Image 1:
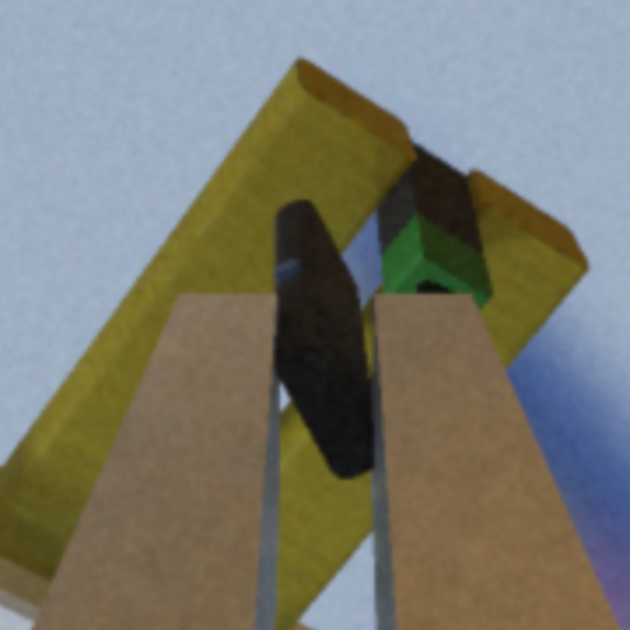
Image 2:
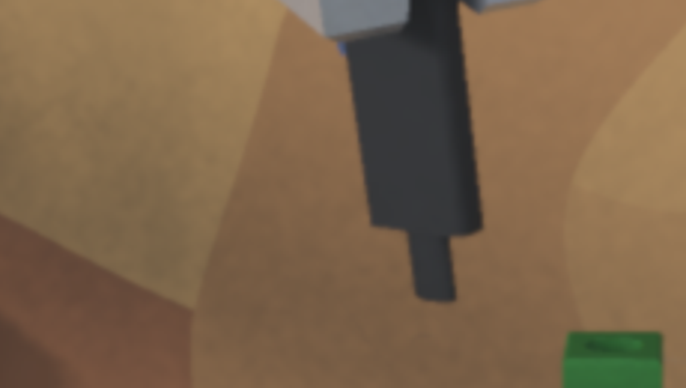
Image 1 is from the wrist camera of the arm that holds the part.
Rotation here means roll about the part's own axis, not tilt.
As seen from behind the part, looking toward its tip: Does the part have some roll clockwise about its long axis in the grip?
No

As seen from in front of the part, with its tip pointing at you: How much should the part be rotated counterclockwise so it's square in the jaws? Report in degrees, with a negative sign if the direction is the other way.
26
